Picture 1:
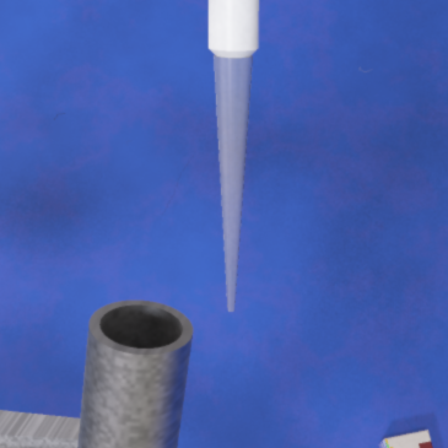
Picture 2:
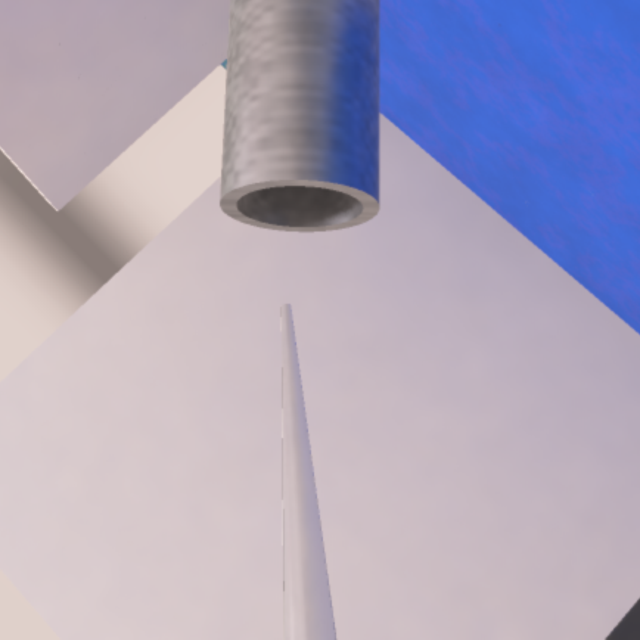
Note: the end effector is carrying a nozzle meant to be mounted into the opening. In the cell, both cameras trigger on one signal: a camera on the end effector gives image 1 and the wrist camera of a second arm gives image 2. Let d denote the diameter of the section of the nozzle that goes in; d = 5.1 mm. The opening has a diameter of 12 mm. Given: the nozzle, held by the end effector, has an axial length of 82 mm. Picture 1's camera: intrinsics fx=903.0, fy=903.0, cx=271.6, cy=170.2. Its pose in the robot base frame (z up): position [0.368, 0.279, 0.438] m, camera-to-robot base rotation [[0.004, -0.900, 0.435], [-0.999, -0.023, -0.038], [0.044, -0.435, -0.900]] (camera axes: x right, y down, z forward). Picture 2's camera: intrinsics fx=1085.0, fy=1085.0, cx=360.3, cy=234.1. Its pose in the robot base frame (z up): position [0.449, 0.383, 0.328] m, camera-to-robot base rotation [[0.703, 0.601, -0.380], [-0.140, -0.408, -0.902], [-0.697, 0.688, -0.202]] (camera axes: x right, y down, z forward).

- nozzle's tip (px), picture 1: (231, 310)
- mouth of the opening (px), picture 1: (141, 326)
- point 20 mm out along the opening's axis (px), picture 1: (155, 199)
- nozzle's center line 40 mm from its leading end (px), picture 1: (233, 21)
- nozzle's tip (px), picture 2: (286, 305)
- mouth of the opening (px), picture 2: (299, 207)
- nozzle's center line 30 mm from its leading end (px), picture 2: (307, 607)
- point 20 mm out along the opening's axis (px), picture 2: (294, 420)
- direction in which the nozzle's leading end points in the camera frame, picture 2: [-0.10, -0.90, 0.43]
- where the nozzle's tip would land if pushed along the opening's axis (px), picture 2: (287, 246)
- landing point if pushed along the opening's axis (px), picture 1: (225, 349)
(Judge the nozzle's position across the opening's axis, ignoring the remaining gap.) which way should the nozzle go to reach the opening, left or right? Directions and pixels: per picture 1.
left
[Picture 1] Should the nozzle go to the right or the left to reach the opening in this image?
The left
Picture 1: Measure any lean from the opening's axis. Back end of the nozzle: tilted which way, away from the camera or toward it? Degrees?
Away from the camera, 7.0°
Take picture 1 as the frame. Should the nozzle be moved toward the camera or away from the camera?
away from the camera
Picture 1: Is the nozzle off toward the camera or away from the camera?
toward the camera
